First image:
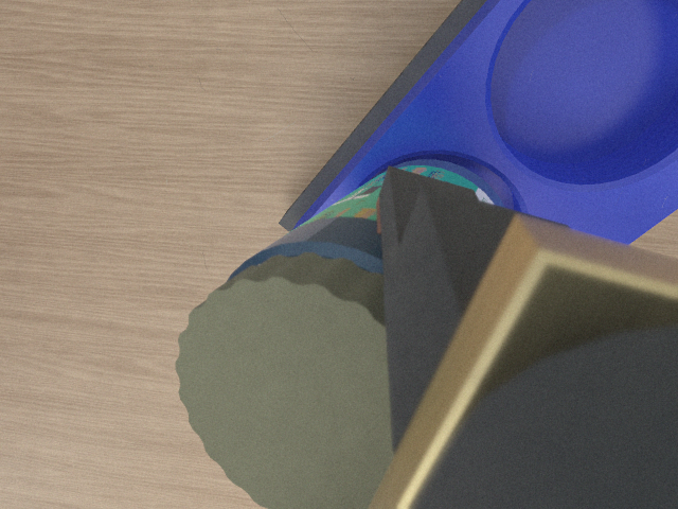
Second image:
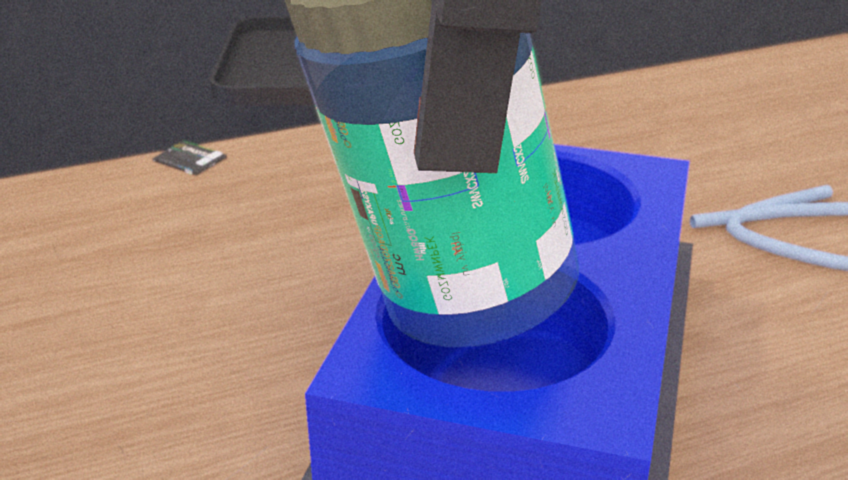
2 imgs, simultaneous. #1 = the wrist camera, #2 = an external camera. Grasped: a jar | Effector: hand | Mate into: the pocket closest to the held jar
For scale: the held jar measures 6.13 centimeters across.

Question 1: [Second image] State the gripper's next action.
Swing the jar's tail end 14 degrees right and 2 degrees farther from the camera, pivoting on its leading end. Move the jar 4.0 mm right and 3.6 mm closer to the camera. Then guide it straight in.
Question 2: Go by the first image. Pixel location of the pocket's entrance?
(431, 243)
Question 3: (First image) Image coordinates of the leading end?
(428, 239)
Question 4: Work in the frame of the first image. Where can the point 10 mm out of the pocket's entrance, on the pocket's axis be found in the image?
(432, 254)
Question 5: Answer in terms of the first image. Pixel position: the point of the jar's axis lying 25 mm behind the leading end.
(411, 263)
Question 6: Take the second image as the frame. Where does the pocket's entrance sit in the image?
(494, 312)
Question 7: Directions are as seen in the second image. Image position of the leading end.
(483, 286)
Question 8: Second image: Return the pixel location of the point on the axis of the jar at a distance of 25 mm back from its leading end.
(464, 220)
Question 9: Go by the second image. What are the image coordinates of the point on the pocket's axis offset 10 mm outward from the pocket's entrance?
(495, 286)
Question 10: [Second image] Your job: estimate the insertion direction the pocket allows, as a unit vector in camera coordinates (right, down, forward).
[0.00, 0.85, 0.53]
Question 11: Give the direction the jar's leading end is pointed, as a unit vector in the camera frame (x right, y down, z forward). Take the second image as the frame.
[0.25, 0.81, 0.52]
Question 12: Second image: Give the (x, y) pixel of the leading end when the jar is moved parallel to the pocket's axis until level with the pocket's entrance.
(482, 305)
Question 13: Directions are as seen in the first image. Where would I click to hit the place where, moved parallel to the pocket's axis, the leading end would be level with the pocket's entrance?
(428, 231)
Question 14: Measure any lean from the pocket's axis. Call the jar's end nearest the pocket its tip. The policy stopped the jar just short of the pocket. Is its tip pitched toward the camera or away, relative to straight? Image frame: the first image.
Its tip is pitched away from the camera.
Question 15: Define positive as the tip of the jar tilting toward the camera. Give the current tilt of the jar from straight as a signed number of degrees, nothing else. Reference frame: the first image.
-6
